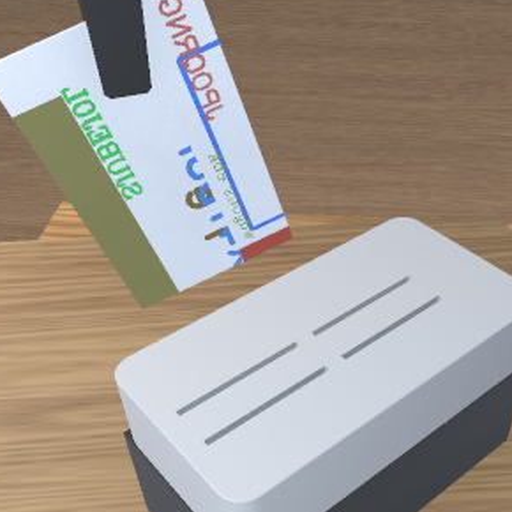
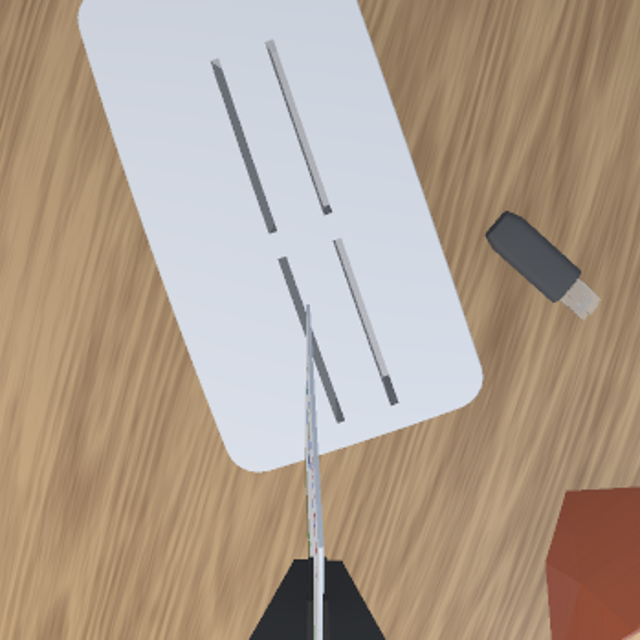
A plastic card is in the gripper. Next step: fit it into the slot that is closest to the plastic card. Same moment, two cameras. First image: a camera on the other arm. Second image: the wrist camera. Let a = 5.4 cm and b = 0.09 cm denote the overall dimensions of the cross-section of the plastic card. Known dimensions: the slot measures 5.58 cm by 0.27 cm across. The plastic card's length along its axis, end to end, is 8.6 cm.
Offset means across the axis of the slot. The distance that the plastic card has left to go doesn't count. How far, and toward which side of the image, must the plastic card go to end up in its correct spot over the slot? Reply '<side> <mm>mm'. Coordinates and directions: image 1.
right 3mm
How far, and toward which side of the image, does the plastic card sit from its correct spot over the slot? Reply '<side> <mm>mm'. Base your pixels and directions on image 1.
left 3mm
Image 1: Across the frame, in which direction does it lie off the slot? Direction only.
left
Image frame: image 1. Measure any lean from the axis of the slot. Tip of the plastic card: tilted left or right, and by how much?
Right by 15°
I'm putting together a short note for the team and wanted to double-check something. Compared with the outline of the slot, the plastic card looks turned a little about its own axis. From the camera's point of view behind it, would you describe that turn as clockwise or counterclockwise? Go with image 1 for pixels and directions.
Clockwise
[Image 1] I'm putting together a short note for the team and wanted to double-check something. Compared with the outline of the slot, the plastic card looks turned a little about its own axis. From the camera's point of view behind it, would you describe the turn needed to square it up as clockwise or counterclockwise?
Counterclockwise
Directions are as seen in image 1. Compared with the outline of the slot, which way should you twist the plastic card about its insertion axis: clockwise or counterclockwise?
Twist it counterclockwise.
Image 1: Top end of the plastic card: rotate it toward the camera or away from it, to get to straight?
Away
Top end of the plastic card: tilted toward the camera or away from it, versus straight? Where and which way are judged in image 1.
Toward
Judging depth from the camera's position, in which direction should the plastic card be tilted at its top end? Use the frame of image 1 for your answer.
Away from the camera's position
